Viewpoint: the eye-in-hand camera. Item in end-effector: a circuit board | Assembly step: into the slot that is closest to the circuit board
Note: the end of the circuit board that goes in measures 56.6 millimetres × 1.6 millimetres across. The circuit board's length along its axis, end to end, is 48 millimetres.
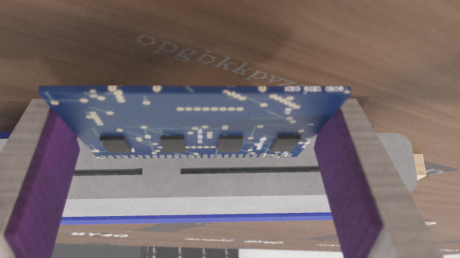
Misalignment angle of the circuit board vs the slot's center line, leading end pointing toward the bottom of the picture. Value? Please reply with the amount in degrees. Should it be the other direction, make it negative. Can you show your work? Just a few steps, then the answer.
Leading end at (199, 155)
30 mm back along its center line: (199, 121)
If it were straight, that would be at (190, 117)
The difference has a component of 3.6 px toward the bottom of the picture
At about 4.23 px/mm, that's 3.6 / 4.23 = 0.9 mm
Its rear end leans asin(0.9 / 30) = 2° that way, so its leading end points toward the top of the picture
Final answer: -2
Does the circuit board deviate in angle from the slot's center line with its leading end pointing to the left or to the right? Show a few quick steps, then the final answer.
Leading end at (199, 155)
30 mm back along its center line: (199, 121)
If it were straight, that would be at (190, 117)
The difference has a component of 9.0 px to the right
At about 4.54 px/mm, that's 9.0 / 4.54 = 2.0 mm
Its rear end leans asin(2.0 / 30) = 4° that way, so its leading end points to the left
Final answer: Left
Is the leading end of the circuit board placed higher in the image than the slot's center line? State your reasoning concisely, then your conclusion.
Leading end at (199, 155), slot at (272, 169)
Gap along the axis ≈ 11.0 mm
Pushed straight in, it lands at (201, 165)
Its miss has a component of 3.8 px toward the top of the picture
Scale that way ≈ 3.12 px/mm
Offset = 3.8 / 3.12 = 1.2 mm
Final answer: Yes
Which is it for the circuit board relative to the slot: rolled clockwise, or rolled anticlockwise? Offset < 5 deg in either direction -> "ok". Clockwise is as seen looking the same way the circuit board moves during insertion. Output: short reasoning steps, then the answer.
Across its leading end, its midline runs from (101, 156) to (293, 154)
Matched to the slot, that would run from (101, 155) to (293, 155)
So it's rolled about 1° anticlockwise
Final answer: ok
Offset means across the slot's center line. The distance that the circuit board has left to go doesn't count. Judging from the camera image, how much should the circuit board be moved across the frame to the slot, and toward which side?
22.0 mm toward the right
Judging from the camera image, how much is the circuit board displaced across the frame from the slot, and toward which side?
22.0 mm toward the left
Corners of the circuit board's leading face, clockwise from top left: (101, 153), (293, 151), (293, 157), (101, 159)
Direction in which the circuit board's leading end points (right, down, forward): [-0.07, 0.31, 0.95]
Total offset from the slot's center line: 22.0 mm
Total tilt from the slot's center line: 4 deg
